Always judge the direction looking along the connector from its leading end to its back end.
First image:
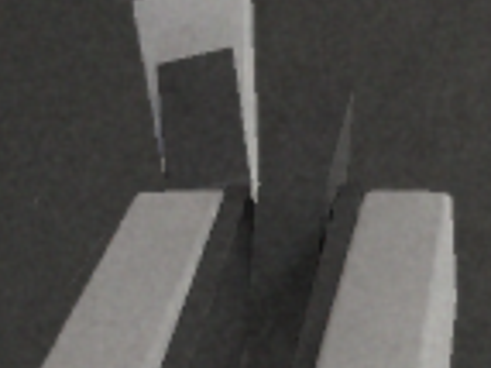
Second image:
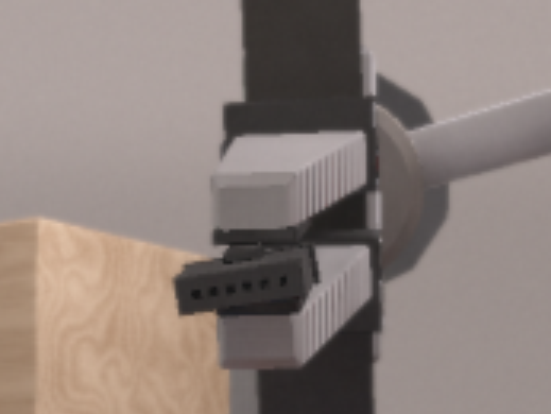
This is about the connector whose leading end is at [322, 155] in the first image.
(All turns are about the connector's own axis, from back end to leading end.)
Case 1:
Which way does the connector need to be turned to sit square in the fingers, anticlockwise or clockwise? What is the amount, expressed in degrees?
clockwise, 7°
